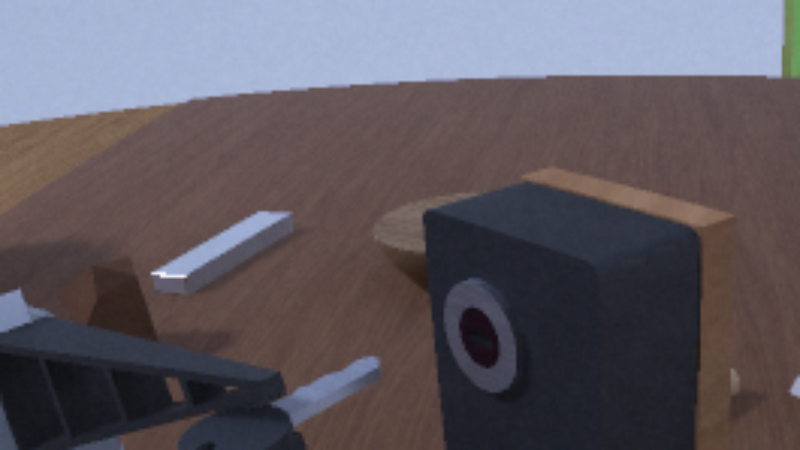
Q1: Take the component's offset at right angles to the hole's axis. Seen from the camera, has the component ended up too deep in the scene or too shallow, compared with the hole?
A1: Too deep

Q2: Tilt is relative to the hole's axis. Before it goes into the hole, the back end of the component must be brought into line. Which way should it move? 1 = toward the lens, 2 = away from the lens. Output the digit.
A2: 2

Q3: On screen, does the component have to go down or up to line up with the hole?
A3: Down

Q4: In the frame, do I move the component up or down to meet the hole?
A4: down

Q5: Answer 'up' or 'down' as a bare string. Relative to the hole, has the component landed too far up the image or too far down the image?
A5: up

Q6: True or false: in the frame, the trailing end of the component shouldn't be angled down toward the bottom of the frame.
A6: True

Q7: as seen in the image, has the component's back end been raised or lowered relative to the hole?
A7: it's been lowered.

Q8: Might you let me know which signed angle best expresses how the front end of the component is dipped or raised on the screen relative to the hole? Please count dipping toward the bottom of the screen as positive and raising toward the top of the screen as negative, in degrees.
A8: -6°
